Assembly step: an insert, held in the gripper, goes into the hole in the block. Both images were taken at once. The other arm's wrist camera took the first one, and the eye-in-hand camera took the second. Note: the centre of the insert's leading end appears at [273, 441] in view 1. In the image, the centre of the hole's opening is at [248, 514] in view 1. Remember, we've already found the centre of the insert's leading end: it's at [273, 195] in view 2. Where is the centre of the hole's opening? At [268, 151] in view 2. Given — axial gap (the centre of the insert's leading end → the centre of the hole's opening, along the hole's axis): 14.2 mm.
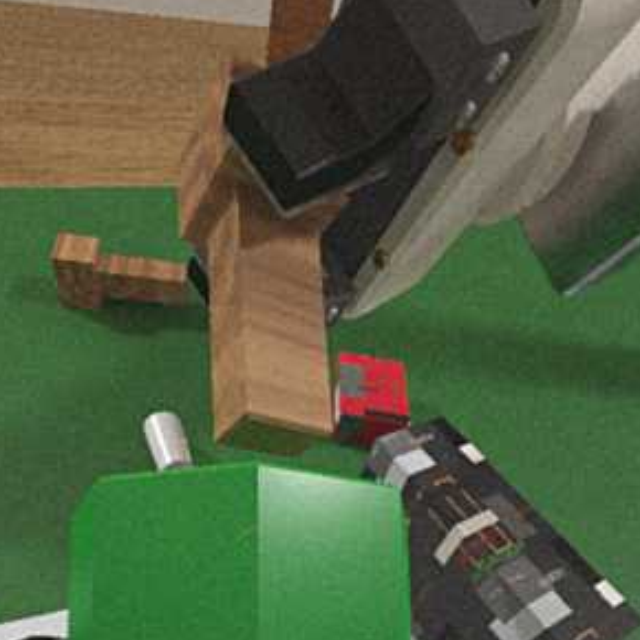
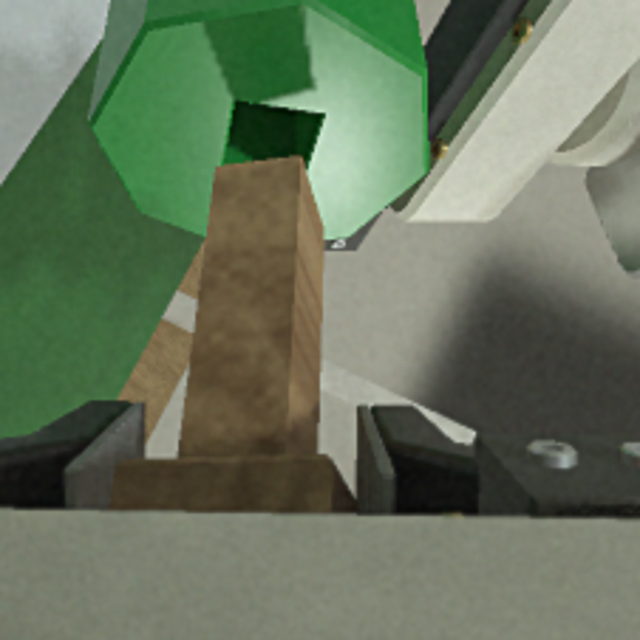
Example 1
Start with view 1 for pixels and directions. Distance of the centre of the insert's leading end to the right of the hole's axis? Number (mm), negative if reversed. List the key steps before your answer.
Tip at [273, 441], hole at [248, 514]
Gap along the axis ≈ 14.2 mm
Pushed straight in, it lands at [274, 514]
Its miss has a component of 25.3 px right
Scale that way ≈ 5.39 px/mm
Offset = 25.3 / 5.39 = 4.7 mm
=> 4.7
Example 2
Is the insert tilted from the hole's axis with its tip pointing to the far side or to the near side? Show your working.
Tip at [273, 441]
50 mm back along its center line: [261, 212]
If it were straight, that would be at [271, 201]
The difference has a component of 10.8 px to the far side
At about 3.99 px/mm, that's 10.8 / 3.99 = 2.7 mm
Its tail end leans asin(2.7 / 50) = 3° that way, so its tip points to the near side
=> near side
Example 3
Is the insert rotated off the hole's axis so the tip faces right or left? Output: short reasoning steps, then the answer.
Tip at [273, 441]
50 mm back along its center line: [261, 212]
If it were straight, that would be at [271, 201]
The difference has a component of 10.0 px left
At about 4.92 px/mm, that's 10.0 / 4.92 = 2.0 mm
Its tail end leans asin(2.0 / 50) = 2° that way, so its tip points right
=> right
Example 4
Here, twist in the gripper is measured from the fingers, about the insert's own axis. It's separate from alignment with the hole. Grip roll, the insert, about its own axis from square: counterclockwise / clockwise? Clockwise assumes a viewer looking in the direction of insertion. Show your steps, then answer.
Across its tip, its midline runs from [234, 432] to [309, 448]
Square in the fingers, that would run from [231, 436] to [313, 444]
So it's rolled about 13° counterclockwise
=> counterclockwise
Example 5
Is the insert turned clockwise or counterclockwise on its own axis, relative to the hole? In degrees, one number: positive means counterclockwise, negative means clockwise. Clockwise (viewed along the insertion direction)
25
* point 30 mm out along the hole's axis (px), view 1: [248, 361]
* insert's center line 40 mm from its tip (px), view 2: [255, 431]
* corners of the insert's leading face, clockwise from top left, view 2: [223, 165], [296, 156], [318, 222], [253, 229]
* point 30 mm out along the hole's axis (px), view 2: [268, 292]
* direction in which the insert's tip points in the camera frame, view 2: [0.04, -0.88, 0.48]
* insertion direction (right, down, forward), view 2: [-0.02, -0.87, 0.50]
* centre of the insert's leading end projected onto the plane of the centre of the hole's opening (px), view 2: [273, 131]
